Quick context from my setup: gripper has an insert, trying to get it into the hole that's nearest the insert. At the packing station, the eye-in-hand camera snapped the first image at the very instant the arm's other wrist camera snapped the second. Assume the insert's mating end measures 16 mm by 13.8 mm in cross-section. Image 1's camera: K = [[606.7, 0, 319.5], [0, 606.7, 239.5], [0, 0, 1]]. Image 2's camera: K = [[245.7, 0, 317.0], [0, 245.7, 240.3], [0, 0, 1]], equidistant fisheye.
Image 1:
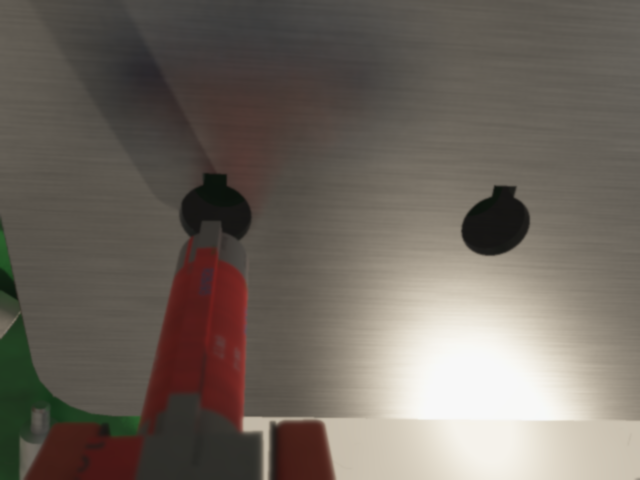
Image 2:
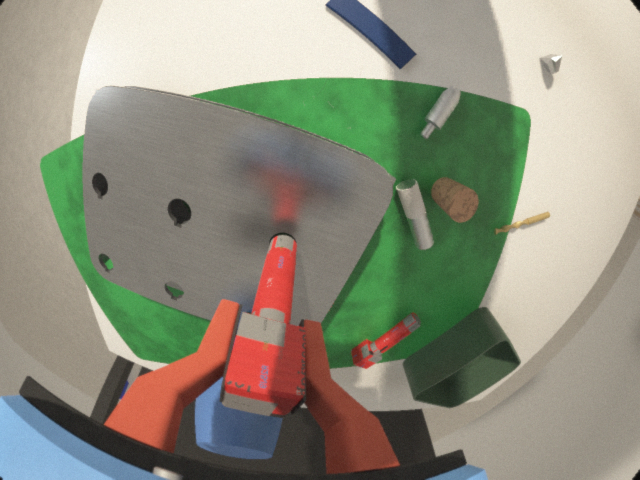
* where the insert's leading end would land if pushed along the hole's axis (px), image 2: (284, 237)
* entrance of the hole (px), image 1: (215, 216)
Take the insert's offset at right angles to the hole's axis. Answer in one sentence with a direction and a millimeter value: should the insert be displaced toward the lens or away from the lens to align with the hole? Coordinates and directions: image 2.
It should be displaced 5 mm away from the lens.
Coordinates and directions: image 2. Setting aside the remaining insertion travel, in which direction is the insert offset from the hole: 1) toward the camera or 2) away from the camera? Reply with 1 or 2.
1
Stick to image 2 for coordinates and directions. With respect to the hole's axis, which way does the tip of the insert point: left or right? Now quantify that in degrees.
2° right
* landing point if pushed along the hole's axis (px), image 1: (218, 236)
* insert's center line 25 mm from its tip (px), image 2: (277, 279)
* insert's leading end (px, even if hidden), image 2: (283, 246)
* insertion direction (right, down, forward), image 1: [-0.05, -0.50, 0.86]
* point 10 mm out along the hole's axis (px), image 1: (210, 240)
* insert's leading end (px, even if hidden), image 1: (213, 260)
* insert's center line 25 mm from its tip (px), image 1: (203, 337)
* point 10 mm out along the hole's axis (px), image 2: (281, 255)
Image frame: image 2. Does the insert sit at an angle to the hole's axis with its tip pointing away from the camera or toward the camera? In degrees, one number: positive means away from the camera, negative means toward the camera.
-1
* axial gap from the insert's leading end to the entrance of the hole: 10 mm
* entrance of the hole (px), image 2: (282, 244)
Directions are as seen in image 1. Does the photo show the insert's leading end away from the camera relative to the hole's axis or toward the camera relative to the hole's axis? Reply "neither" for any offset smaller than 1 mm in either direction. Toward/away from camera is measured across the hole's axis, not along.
away
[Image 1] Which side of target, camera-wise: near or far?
Far.
